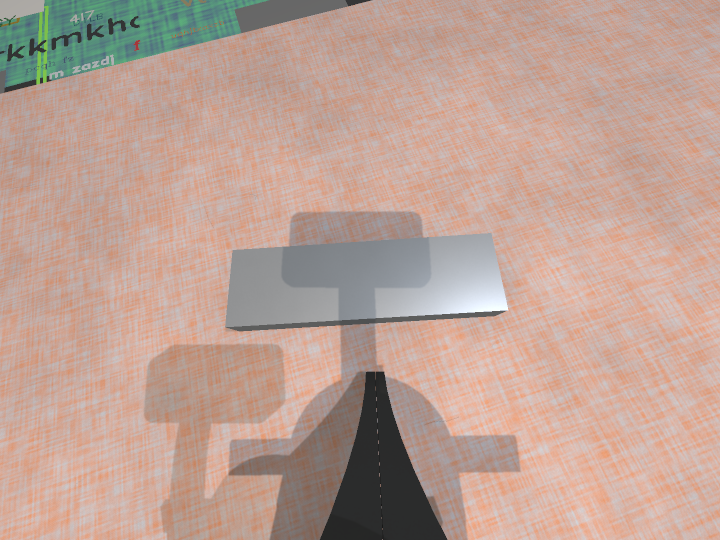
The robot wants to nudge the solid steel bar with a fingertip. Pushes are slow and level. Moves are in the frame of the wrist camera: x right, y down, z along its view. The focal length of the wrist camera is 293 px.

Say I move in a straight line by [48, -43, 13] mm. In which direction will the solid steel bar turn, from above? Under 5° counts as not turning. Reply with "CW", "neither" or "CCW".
CCW

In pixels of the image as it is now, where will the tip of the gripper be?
[461, 289]
